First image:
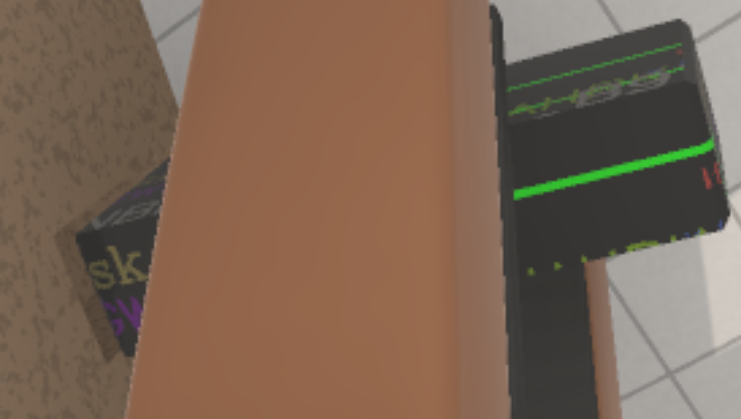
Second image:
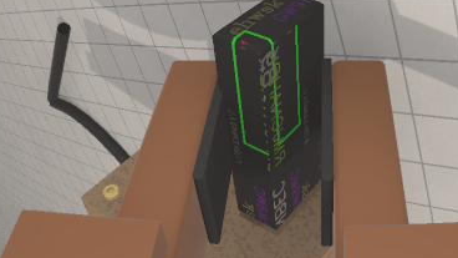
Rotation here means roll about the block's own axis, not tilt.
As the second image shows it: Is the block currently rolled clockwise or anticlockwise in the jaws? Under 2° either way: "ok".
clockwise

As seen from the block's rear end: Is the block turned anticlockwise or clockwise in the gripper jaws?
clockwise

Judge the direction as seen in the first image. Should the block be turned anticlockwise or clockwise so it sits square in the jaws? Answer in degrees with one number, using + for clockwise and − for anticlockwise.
-31.9
